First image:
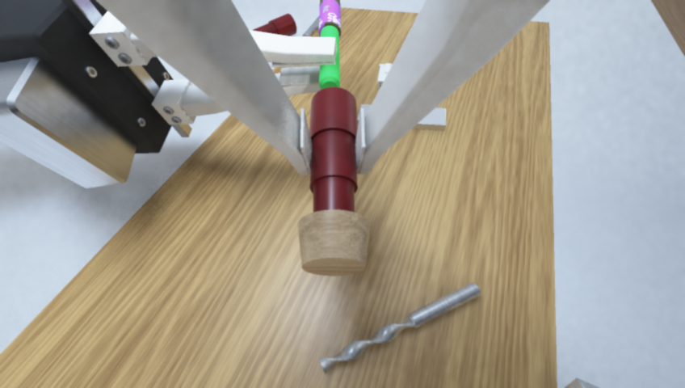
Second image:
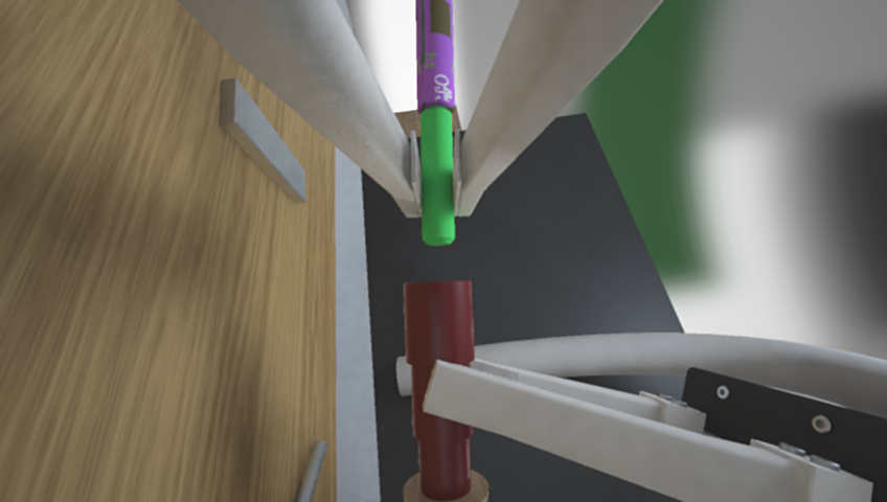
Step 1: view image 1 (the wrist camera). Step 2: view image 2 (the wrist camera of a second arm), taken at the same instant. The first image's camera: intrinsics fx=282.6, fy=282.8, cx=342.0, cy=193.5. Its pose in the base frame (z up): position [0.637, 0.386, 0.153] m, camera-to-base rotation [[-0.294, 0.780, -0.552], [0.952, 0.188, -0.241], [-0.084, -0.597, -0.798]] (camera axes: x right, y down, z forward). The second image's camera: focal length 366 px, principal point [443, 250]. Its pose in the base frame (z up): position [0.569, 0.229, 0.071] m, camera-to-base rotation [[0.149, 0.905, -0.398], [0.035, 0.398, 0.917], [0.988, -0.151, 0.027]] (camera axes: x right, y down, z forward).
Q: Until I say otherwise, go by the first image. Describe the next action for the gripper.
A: Move the grasped cover 1.9 mm left. Then guide it straight on.
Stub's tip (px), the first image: [329, 87]
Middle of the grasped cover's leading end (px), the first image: [333, 105]
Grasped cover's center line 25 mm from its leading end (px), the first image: [333, 146]
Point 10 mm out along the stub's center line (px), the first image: [329, 101]
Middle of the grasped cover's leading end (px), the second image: [437, 282]
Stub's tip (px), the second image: [438, 244]
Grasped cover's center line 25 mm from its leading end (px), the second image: [440, 360]
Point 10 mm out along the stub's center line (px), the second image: [439, 275]
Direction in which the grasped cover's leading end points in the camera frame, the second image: [-0.04, -0.99, 0.11]
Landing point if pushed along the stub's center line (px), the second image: [436, 244]
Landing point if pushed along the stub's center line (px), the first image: [333, 87]

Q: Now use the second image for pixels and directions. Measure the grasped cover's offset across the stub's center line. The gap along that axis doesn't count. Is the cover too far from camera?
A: Yes

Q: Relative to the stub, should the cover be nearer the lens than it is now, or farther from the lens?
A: Nearer
